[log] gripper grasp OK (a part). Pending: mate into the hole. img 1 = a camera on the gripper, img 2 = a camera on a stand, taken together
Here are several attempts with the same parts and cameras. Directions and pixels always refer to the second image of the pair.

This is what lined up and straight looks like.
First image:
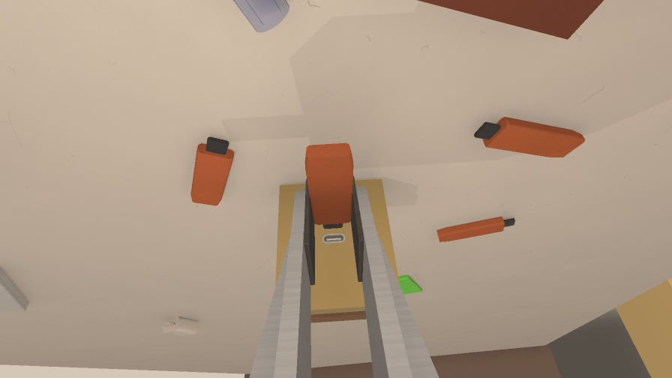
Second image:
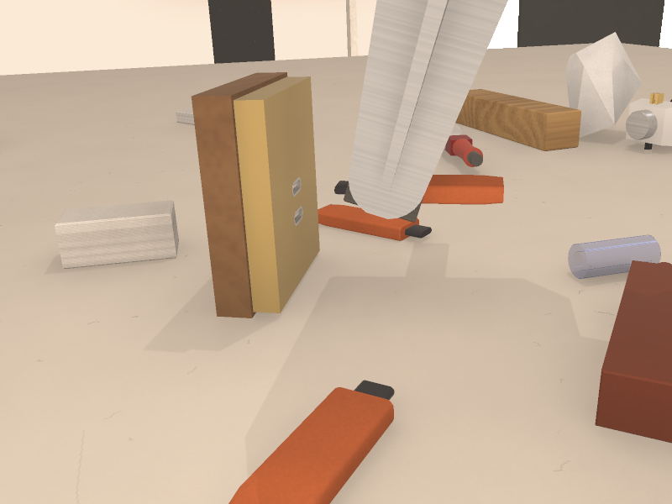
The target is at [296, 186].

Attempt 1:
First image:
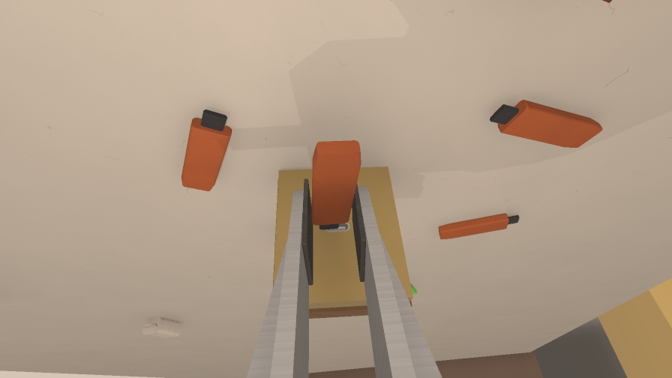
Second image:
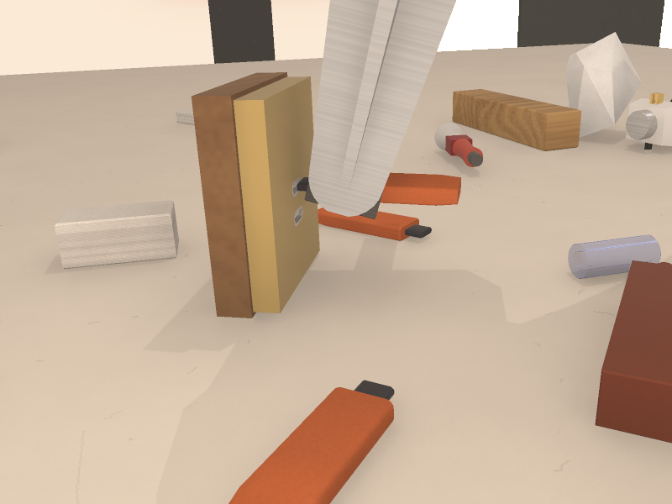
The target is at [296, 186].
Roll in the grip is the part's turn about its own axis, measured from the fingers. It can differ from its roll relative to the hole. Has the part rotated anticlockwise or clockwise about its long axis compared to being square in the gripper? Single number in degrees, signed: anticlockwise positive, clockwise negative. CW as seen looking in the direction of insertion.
3
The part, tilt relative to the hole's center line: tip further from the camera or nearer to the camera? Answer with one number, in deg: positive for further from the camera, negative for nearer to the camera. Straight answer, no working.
2
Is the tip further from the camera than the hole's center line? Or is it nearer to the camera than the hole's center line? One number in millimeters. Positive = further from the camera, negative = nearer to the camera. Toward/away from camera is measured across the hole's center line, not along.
3.4

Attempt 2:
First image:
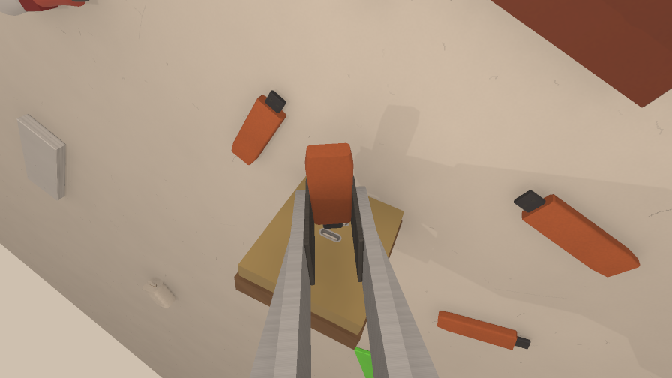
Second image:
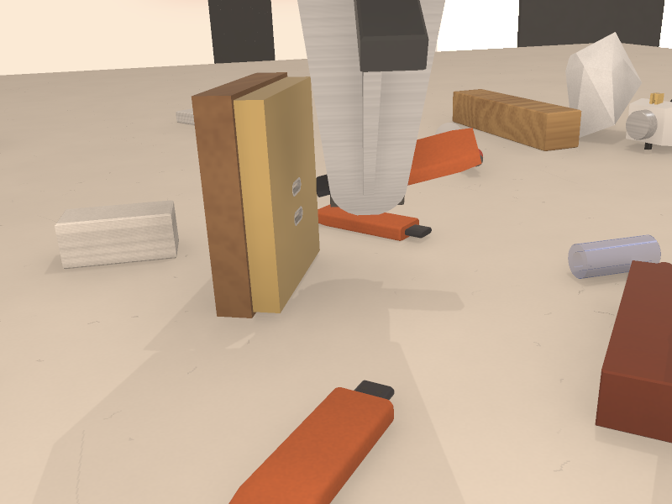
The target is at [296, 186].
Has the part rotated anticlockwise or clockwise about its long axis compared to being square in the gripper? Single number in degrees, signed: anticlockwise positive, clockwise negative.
0
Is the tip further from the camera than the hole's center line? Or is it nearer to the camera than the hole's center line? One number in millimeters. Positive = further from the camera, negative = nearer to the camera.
-0.2

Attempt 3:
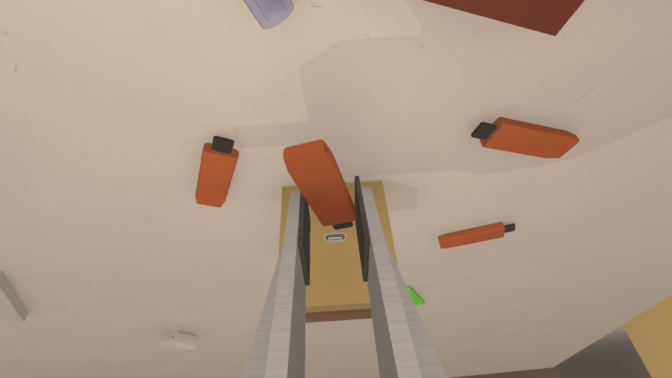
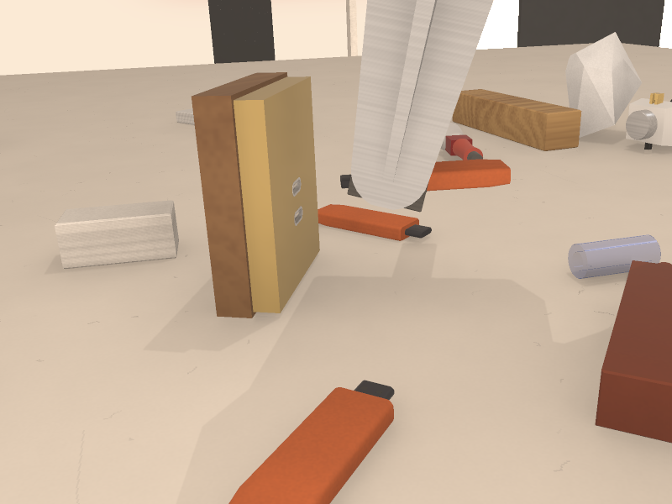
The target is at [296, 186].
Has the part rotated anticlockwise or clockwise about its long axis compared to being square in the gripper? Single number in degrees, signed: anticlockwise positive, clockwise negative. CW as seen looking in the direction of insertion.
0
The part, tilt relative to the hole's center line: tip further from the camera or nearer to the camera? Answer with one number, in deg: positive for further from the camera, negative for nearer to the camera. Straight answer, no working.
-13
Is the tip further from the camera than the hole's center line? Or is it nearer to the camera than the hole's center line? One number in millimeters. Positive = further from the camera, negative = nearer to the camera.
-4.2

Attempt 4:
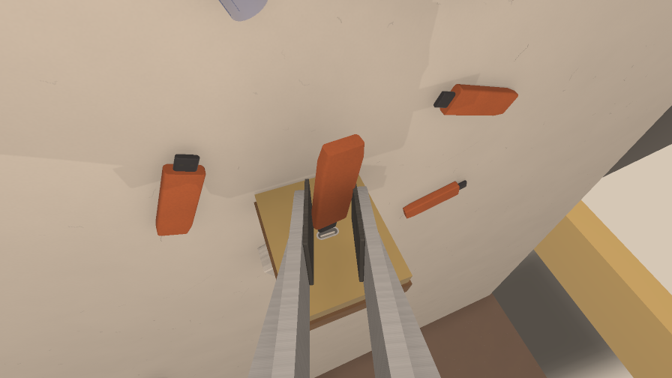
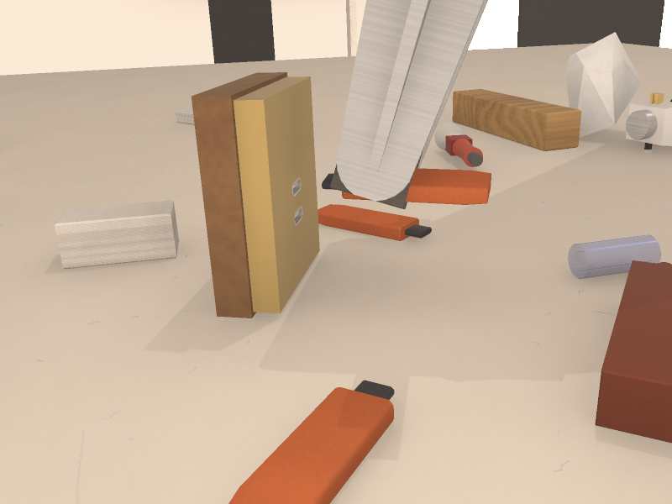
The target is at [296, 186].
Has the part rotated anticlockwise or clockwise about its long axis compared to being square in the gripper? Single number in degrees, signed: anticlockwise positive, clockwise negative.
26
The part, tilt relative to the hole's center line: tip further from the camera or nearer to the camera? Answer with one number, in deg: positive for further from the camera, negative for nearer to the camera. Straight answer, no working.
5
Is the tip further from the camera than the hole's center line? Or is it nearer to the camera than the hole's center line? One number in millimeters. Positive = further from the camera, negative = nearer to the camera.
0.7
